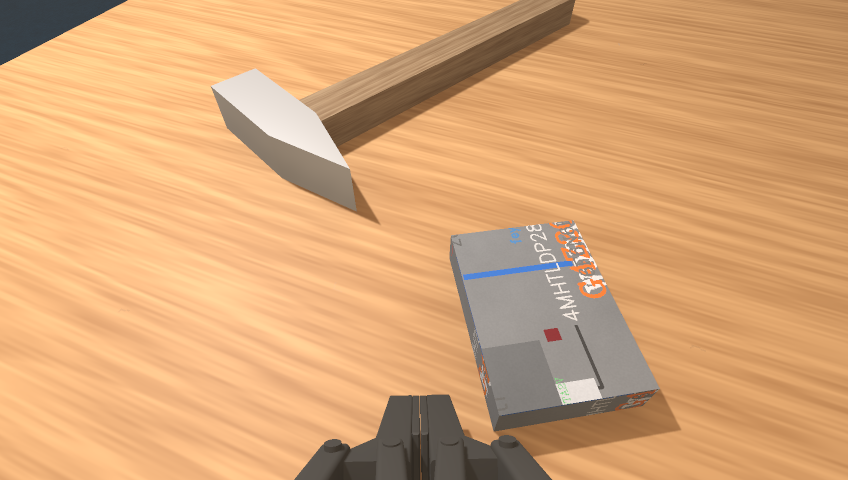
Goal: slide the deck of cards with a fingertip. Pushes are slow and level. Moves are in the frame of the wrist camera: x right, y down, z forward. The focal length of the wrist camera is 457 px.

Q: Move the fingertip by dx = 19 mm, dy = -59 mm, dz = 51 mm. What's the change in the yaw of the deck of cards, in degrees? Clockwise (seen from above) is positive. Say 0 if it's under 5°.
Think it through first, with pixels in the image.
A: The push goes from (420, 418) to (461, 249).
In the image, it goes mostly up.
The center of mass is at (538, 313).
The push's line passes left of the center of mass.
Pushing up, left of the center of mass, turns it clockwise.
Answer: 16

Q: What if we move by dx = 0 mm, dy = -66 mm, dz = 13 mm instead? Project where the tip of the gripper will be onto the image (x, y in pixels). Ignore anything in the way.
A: (420, 234)
